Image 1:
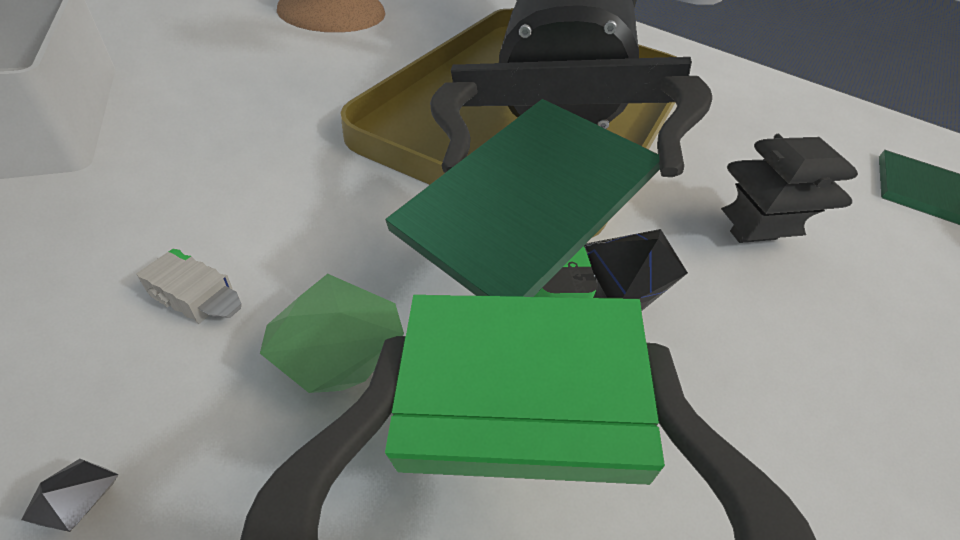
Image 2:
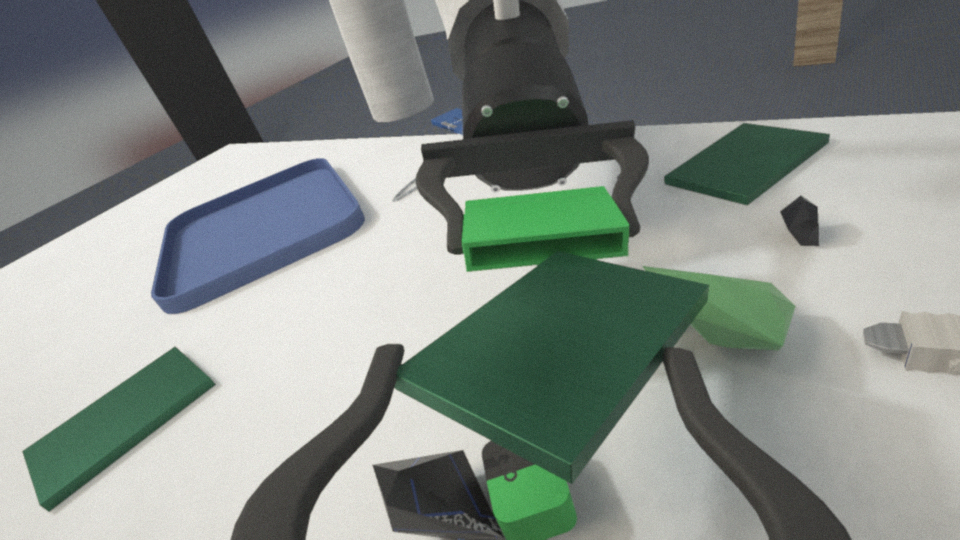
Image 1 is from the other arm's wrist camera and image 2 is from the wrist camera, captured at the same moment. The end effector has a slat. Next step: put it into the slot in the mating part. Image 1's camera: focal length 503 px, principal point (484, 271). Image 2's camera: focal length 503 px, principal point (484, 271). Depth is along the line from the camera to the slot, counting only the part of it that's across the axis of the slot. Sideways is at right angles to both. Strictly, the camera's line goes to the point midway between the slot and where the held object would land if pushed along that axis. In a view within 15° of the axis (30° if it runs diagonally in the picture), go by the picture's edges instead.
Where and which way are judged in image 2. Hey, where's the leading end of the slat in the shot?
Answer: (626, 273)
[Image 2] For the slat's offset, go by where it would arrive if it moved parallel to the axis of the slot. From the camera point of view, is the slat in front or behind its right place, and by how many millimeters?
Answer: Behind, 10.8 mm
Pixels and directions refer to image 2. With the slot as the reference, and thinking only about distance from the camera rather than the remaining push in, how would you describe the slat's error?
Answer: Further from the camera than the target
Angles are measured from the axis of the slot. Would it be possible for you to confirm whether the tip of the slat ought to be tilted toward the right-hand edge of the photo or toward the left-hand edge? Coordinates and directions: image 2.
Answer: It ought to be tilted toward the left-hand edge.
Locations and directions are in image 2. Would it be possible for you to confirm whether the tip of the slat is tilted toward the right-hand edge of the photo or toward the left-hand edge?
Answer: It is tilted toward the right-hand edge.
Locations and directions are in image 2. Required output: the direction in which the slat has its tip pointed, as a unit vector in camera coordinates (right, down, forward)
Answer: [0.63, -0.41, 0.66]
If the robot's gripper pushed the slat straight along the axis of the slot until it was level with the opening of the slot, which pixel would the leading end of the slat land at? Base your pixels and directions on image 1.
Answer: (436, 313)
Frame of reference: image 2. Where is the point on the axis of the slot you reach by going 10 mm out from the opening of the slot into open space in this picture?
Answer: (549, 262)
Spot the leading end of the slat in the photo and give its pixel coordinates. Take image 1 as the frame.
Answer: (443, 266)
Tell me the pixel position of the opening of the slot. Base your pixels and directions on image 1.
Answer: (524, 308)
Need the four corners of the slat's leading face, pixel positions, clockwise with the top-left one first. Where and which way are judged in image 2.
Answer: (557, 250), (709, 284), (707, 300), (558, 264)
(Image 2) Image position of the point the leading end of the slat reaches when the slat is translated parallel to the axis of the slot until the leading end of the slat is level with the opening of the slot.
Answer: (614, 251)
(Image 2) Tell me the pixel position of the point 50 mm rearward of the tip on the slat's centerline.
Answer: (545, 350)
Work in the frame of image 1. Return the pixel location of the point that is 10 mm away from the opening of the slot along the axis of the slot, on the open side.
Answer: (524, 279)
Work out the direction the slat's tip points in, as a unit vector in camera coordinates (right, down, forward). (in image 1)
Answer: [-0.68, 0.62, -0.40]
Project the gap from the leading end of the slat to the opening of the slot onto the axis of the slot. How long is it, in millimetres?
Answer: 17.0 mm
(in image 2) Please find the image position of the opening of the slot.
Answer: (545, 249)
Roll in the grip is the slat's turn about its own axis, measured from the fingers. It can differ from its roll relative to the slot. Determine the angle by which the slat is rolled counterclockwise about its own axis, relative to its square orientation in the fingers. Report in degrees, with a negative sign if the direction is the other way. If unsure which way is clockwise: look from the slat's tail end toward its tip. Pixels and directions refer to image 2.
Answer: 4.5
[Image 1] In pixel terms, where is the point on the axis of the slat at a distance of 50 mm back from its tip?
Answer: (545, 178)
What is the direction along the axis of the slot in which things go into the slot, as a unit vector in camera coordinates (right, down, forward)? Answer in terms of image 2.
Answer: [0.00, -0.48, 0.88]
